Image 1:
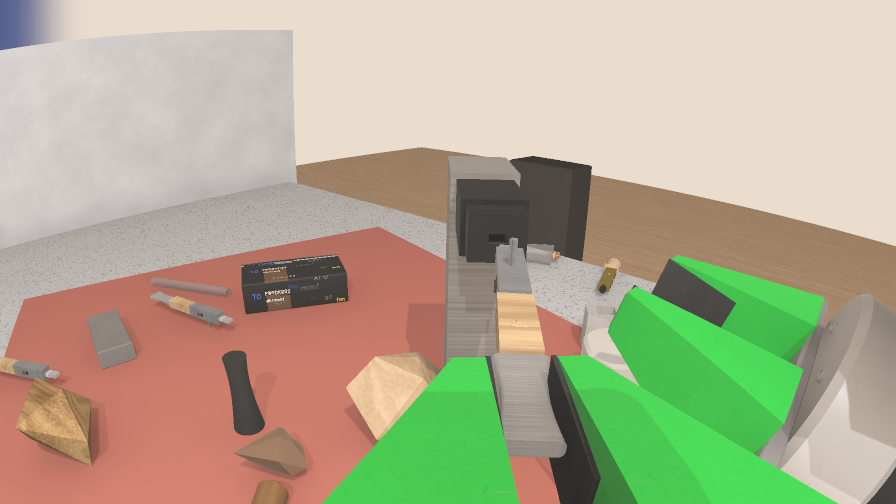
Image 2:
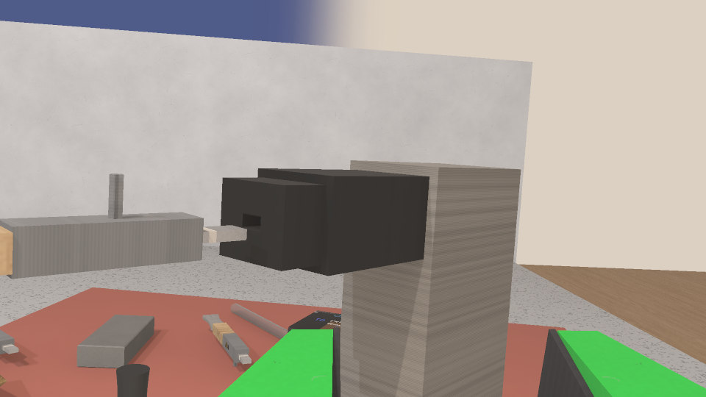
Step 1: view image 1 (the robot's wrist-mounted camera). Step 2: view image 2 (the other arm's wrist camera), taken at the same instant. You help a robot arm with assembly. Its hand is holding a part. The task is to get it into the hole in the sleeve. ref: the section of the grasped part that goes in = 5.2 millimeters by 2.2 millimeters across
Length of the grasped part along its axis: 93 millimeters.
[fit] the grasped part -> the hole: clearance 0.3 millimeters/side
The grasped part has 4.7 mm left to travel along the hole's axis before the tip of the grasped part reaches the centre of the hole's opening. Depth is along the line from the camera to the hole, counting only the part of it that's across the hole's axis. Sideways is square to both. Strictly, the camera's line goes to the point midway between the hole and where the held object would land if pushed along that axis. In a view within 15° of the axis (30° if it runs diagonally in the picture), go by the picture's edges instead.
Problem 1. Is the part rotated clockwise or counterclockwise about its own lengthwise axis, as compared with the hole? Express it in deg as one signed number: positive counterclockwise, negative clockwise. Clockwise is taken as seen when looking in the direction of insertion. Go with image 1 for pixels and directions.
-1
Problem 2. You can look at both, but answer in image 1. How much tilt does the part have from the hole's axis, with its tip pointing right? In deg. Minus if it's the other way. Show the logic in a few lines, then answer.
Tip at (507, 247)
50 mm back along its center line: (516, 320)
If it were straight, that would be at (536, 320)
The difference has a component of 19.0 px left
At about 4.4 px/mm, that's 19.0 / 4.4 = 4.3 mm
Its rear end leans asin(4.3 / 50) = 5° that way, so its tip points right
Answer: 5
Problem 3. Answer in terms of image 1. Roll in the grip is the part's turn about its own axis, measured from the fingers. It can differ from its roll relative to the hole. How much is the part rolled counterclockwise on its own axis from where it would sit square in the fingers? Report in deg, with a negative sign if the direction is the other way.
-1
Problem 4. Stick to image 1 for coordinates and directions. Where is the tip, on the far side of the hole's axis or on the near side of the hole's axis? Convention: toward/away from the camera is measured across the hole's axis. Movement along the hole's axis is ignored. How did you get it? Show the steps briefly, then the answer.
Image 1: tip at (507, 247), hole at (497, 238)
Image 2: tip at (239, 232), hole at (250, 222)
Let g be the gap along the axis, d the offset away from image 1's camera, and s the offset to the right in image 1
s ≈ 1.7 mm
In image 1 it looks 3.8 mm out along the axis: 0.34 g + 0.94 d - 0.01 s = 3.8
In image 2 it looks 2.2 mm out along the axis: 0.77 g - 0.15 d - 0.62 s = 2.2
Solving: g = 4.7 mm, d = 2.4 mm
Answer: far side
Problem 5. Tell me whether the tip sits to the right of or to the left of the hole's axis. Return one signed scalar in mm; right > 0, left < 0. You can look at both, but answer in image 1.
1.7
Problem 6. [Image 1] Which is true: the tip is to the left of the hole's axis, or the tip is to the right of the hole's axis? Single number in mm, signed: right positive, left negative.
1.7
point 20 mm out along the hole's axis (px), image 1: (506, 260)
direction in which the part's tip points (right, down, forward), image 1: [0.07, -0.34, 0.94]
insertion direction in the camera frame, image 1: [-0.02, -0.34, 0.94]
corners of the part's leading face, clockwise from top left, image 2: (232, 225), (247, 229), (246, 240), (232, 235)
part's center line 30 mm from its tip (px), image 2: (82, 242)
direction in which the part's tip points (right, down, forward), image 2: [0.72, -0.02, 0.69]
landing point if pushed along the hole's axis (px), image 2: (258, 230)
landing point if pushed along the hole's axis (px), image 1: (505, 243)
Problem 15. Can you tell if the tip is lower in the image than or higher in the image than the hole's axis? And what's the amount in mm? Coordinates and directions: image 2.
lower, 1.9 mm
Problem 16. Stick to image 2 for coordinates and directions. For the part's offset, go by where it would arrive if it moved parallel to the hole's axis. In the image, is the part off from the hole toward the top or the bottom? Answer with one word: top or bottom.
bottom
